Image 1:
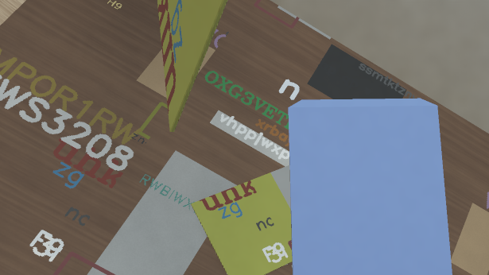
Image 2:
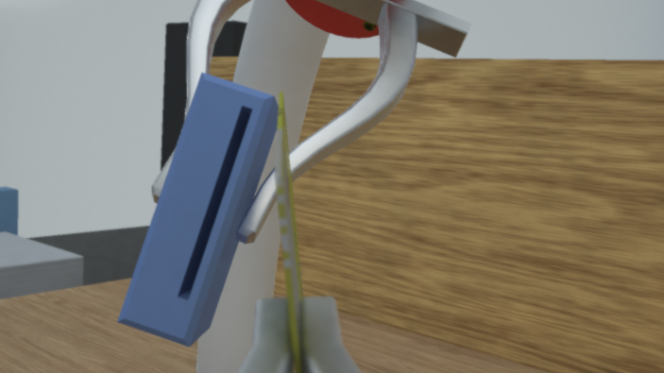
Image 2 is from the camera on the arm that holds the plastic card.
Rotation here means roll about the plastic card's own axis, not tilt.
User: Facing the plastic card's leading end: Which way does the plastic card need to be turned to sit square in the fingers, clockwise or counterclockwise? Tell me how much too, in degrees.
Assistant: 4° counterclockwise

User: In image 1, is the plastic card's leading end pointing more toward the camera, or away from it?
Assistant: Toward

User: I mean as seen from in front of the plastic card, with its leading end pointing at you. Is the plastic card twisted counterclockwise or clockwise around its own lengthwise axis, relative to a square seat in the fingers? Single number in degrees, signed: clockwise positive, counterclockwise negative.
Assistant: 4

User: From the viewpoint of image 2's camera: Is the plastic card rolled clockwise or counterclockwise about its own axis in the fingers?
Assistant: Counterclockwise
